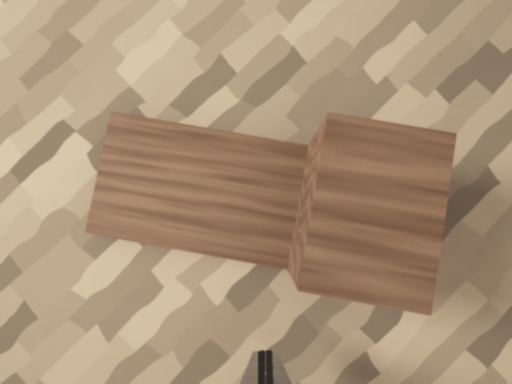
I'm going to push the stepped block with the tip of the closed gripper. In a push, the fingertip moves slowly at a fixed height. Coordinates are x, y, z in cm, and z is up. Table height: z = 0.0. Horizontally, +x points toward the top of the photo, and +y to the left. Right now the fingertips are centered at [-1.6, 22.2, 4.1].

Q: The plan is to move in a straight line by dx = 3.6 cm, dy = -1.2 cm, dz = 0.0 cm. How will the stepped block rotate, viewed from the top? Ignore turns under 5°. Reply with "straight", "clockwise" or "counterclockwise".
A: straight

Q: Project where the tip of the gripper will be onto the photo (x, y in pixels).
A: [296, 259]

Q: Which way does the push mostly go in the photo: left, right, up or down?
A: up

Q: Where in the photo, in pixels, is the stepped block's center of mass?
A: [308, 206]

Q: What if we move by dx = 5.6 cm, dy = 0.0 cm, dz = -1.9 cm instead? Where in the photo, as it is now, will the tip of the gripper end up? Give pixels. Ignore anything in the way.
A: [264, 208]
